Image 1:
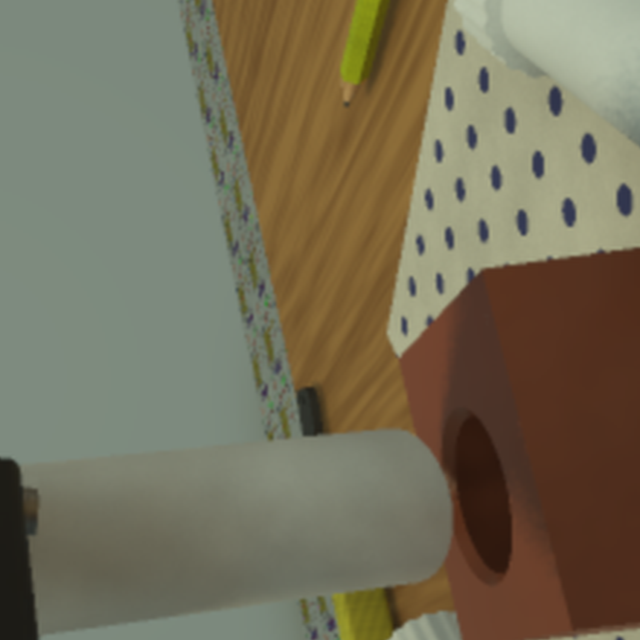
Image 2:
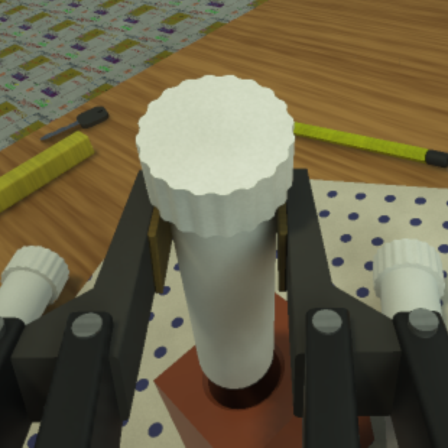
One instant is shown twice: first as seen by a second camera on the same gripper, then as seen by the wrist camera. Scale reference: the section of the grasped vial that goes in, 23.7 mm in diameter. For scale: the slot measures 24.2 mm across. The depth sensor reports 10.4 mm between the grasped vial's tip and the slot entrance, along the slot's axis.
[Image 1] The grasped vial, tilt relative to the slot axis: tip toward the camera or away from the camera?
Away
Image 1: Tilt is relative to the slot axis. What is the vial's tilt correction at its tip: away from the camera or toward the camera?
The tip needs 20° toward the camera.
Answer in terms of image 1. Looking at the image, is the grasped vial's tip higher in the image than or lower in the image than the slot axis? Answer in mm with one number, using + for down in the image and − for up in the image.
0
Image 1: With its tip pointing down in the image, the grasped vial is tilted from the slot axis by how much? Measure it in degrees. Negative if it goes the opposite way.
0
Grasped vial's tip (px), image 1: (405, 504)
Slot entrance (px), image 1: (474, 495)
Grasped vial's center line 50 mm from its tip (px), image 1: (106, 540)
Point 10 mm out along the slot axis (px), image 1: (408, 504)
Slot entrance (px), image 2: (243, 370)
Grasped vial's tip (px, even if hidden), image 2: (235, 350)
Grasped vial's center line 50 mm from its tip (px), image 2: (229, 274)
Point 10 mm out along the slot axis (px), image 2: (236, 350)
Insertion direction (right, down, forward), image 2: [0.20, 0.84, 0.50]
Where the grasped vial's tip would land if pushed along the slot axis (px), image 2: (243, 370)
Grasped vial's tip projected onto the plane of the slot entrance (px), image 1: (474, 495)
